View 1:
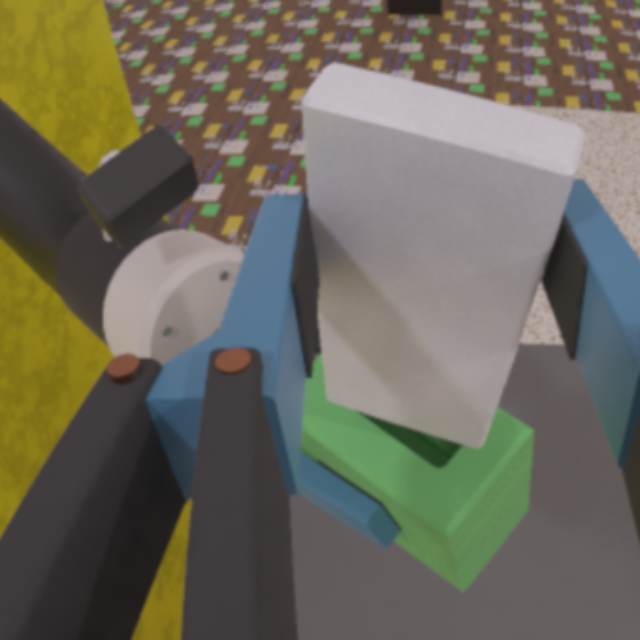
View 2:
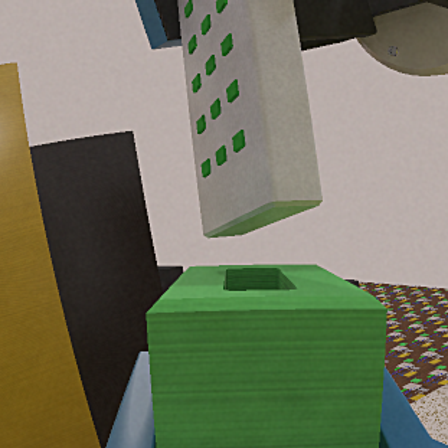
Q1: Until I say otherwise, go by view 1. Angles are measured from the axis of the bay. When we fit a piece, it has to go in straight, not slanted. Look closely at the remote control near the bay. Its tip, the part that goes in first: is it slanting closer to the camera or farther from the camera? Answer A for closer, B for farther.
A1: B
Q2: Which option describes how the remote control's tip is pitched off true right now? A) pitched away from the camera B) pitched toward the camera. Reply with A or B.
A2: A
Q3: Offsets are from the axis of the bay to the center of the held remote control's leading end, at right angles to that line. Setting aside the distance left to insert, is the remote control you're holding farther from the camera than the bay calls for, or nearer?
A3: Nearer
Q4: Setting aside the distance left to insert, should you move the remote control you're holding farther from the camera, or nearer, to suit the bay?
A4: Farther
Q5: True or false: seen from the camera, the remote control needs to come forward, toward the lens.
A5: False
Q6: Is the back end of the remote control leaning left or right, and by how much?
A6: Right, 10°
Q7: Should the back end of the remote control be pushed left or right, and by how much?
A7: Left, 10°
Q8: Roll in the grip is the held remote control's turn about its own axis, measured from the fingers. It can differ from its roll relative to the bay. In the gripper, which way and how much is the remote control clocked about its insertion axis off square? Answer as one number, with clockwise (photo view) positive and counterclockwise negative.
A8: 22°
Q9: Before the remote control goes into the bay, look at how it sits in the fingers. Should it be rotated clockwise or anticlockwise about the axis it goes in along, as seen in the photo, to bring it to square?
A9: It should be rotated anticlockwise.
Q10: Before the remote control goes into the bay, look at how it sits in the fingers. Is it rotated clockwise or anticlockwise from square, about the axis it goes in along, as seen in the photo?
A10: It's rotated clockwise from square.
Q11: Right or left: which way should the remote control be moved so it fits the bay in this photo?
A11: left
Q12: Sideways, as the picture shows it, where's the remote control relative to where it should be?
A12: Too far right
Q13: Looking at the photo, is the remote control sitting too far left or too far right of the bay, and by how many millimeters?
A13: Too far right, 4 mm
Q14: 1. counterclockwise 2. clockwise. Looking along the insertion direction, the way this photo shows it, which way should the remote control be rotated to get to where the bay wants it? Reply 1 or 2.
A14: 2
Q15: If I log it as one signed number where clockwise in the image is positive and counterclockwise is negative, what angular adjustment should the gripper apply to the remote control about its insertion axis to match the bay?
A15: 22°
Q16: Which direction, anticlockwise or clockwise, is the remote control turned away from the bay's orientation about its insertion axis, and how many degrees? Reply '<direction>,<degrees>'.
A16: anticlockwise,22
